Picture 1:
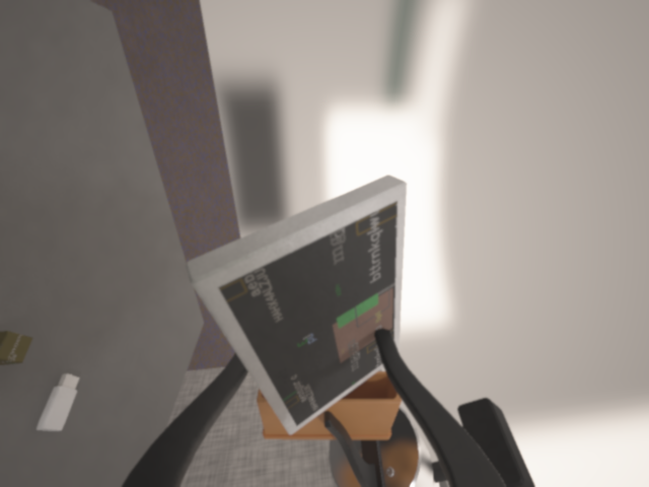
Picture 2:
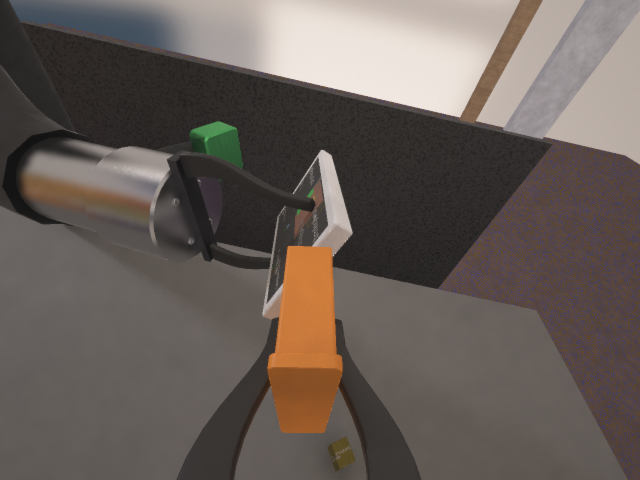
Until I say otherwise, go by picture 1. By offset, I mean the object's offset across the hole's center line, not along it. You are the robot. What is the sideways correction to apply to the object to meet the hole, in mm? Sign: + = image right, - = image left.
-8 mm

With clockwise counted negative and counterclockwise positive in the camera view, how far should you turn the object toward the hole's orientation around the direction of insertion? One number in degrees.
-31°

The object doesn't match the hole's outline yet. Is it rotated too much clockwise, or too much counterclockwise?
It's rotated too much counterclockwise.

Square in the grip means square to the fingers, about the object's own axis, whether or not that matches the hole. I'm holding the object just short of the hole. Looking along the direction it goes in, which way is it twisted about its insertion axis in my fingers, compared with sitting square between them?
Counterclockwise

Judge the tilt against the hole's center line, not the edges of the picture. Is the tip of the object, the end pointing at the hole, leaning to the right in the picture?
Yes

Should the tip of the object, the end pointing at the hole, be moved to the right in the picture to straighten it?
No

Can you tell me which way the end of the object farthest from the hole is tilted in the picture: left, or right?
Left

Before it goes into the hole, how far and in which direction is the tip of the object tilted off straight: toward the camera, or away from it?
4° away from the camera

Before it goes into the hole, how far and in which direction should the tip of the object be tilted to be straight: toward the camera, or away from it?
4° toward the camera

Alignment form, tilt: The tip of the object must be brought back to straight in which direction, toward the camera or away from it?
The tip must be brought back 4° toward the camera.

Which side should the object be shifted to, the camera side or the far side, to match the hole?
The far side, 2 mm.
